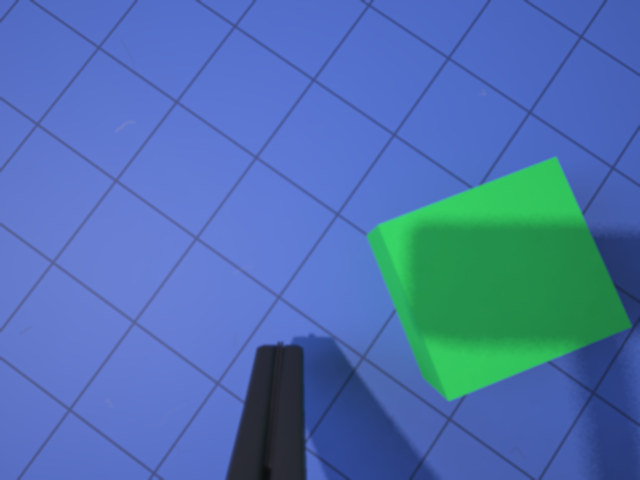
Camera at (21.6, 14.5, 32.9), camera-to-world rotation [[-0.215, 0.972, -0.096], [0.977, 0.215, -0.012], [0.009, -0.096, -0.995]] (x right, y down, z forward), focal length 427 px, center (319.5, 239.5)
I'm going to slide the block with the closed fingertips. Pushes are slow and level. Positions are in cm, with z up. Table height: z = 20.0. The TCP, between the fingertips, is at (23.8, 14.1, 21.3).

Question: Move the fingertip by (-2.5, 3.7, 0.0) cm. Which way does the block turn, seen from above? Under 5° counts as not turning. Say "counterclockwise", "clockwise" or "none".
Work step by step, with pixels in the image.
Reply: The push goes from (281, 357) to (435, 295).
In the image, it goes mostly right.
The center of mass is at (484, 276).
The push's line passes through the center of mass.
Pushing right, through the center of mass, slides it with almost no turn.
Answer: none
